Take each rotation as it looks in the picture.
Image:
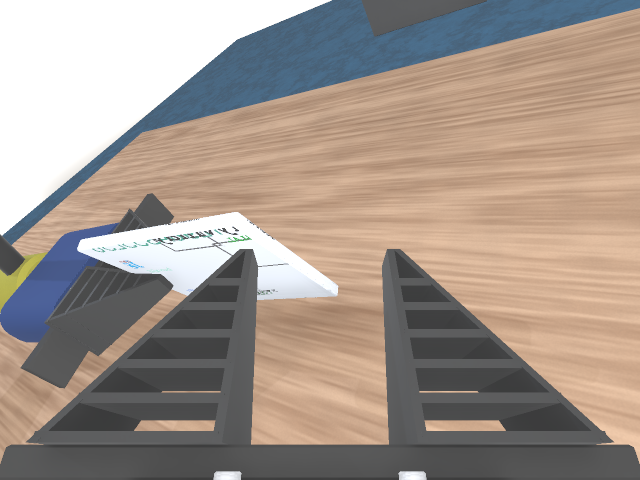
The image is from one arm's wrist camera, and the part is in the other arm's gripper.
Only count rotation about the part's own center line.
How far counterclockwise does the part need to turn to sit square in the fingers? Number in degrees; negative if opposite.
-17

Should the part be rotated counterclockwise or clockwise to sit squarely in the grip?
Clockwise
